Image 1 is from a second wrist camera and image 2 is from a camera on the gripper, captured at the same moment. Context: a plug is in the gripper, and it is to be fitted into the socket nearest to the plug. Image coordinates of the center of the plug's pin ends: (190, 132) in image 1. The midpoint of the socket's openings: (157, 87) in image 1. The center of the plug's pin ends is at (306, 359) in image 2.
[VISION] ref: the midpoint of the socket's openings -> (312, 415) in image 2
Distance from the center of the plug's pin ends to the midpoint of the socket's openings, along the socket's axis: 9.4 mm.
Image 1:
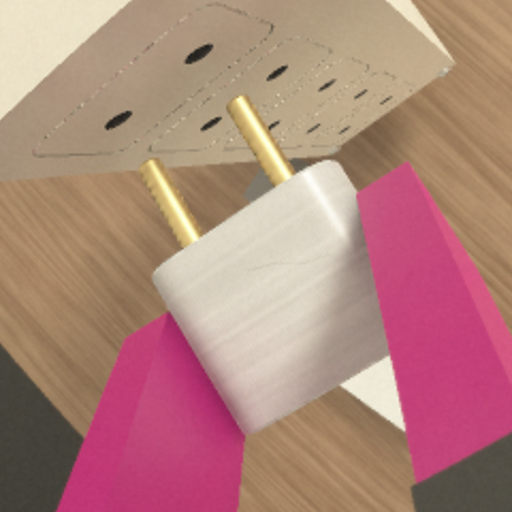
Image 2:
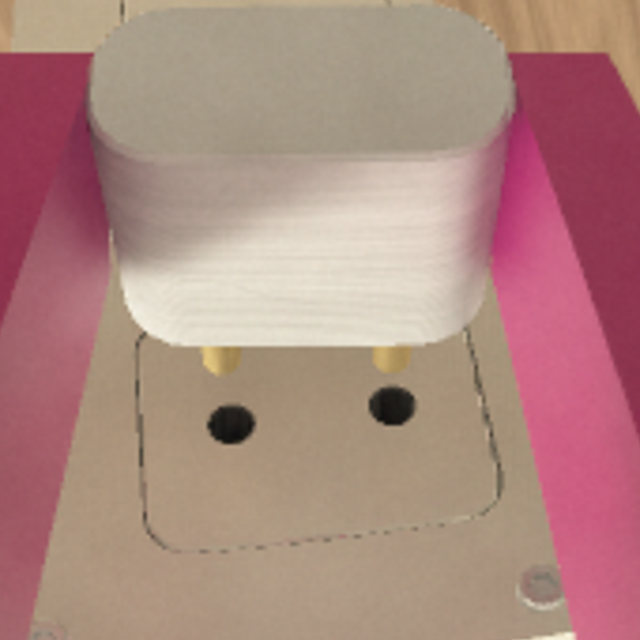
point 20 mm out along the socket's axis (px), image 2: (307, 320)
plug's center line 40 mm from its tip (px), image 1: (313, 335)
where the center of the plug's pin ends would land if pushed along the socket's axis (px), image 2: (308, 402)
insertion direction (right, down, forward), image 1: [-0.54, -0.83, 0.12]
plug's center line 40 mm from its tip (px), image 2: (300, 139)

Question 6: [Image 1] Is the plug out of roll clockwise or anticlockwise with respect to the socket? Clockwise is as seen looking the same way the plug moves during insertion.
clockwise
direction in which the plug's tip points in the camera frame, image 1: [-0.52, -0.84, 0.17]
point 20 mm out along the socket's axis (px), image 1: (218, 184)

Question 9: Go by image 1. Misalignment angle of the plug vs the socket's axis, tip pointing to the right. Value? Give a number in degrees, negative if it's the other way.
1
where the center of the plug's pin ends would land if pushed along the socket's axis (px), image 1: (163, 88)

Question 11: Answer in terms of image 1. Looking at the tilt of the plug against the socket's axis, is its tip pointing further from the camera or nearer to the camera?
further

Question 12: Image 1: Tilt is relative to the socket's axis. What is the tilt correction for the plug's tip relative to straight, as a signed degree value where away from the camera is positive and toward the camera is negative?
-3°

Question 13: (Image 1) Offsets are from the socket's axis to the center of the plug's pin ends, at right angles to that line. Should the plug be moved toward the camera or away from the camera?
toward the camera

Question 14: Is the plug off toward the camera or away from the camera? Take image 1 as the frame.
away from the camera
